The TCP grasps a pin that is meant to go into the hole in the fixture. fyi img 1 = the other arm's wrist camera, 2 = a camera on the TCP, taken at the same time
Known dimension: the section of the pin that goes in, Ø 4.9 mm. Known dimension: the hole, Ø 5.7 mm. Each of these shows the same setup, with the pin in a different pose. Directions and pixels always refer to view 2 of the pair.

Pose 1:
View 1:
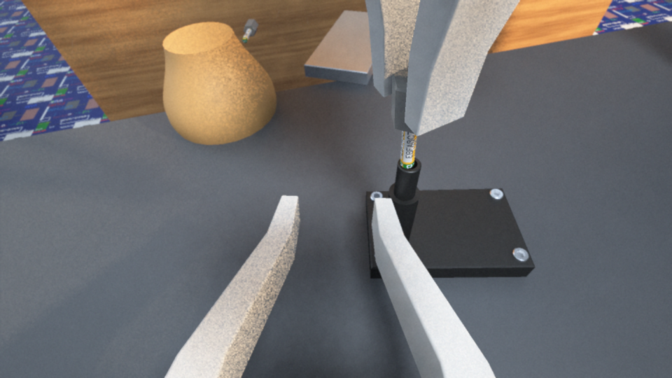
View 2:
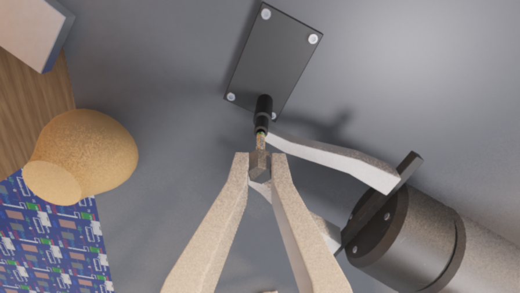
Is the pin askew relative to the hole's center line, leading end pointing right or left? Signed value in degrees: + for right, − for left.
-3
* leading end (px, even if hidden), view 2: [260, 134]
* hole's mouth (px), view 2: [260, 132]
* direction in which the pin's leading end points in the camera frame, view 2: [0.02, -0.60, 0.80]

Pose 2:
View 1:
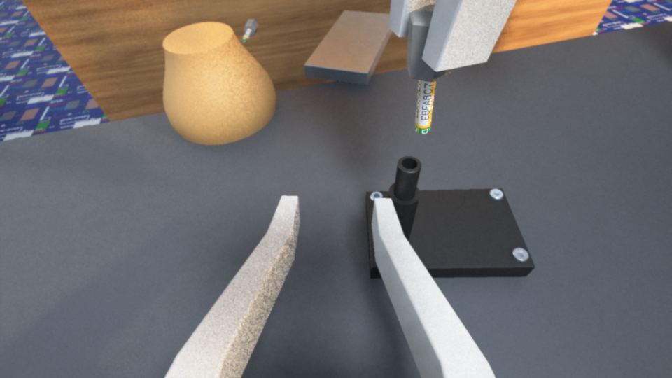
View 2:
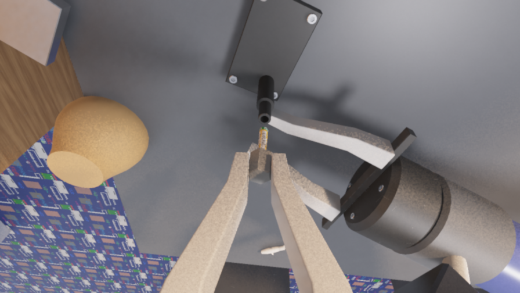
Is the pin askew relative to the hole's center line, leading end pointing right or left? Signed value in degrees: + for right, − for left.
2
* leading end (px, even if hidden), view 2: [263, 129]
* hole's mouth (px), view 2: [264, 119]
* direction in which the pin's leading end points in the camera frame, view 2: [0.07, -0.70, 0.71]

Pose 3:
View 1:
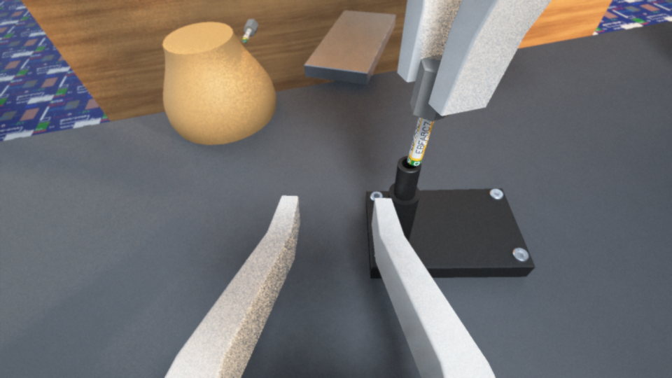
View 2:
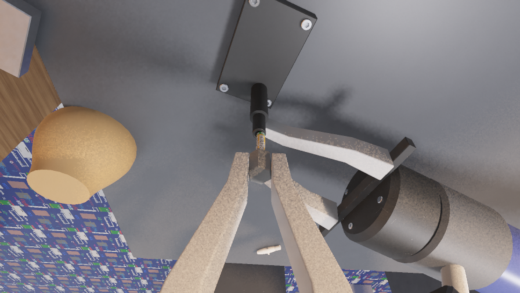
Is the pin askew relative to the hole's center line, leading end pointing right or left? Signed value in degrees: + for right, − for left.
1
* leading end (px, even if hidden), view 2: [260, 134]
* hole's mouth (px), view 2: [259, 134]
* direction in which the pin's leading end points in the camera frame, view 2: [0.02, -0.60, 0.80]

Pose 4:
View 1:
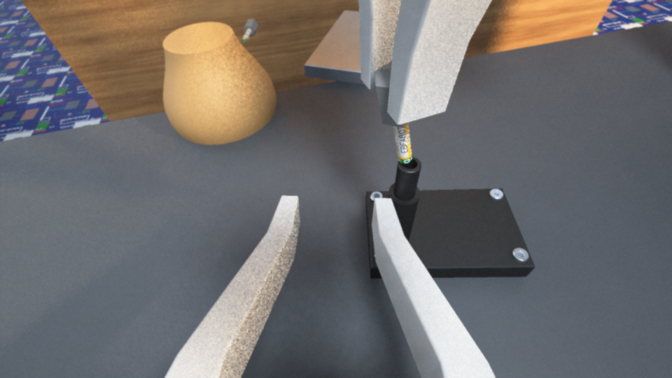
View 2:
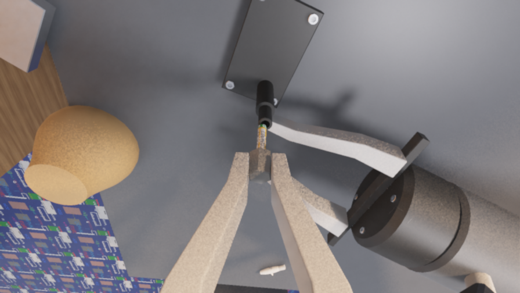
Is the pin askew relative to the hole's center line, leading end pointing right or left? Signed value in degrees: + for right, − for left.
1
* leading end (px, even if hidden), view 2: [262, 126]
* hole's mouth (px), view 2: [265, 124]
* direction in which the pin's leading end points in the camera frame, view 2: [0.04, -0.75, 0.66]

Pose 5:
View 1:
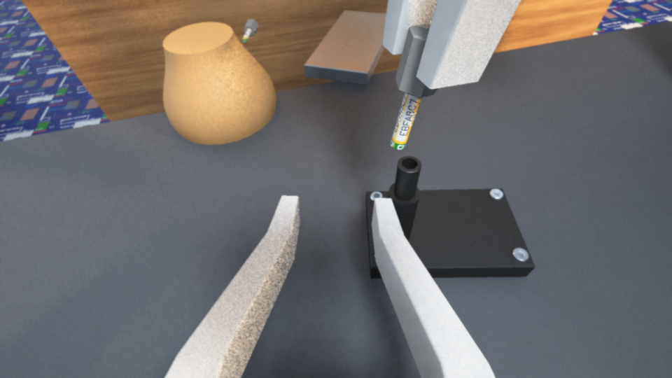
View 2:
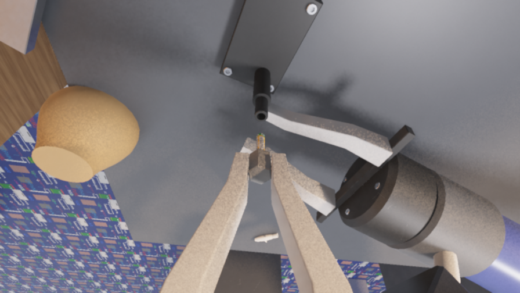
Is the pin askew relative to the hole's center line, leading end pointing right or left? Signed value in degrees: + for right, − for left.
0
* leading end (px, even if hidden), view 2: [260, 136]
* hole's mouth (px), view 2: [261, 116]
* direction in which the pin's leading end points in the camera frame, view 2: [0.02, -0.57, 0.82]
